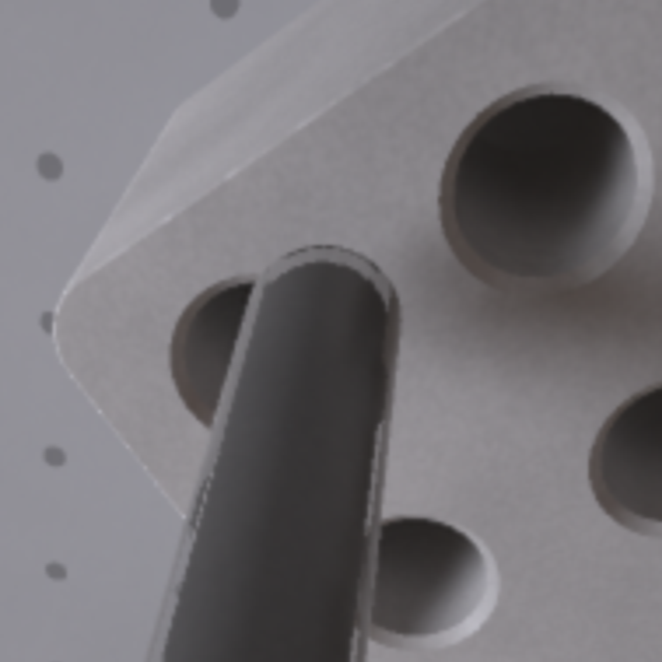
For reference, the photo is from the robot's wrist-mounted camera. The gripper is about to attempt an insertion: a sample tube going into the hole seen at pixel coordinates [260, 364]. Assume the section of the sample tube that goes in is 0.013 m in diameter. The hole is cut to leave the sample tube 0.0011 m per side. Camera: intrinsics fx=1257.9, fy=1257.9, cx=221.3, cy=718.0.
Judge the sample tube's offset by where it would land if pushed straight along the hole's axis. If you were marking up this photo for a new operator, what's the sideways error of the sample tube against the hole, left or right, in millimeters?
Right, 4.5 mm
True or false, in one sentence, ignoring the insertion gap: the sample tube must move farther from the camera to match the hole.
True, it must move farther from the camera.
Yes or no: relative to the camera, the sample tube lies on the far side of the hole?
No
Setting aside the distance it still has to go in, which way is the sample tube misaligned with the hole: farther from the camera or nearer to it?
Nearer
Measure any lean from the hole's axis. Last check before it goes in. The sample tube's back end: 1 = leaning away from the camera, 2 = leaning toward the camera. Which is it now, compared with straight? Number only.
1
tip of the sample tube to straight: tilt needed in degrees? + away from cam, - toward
+3°
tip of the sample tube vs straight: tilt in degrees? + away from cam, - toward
-3°
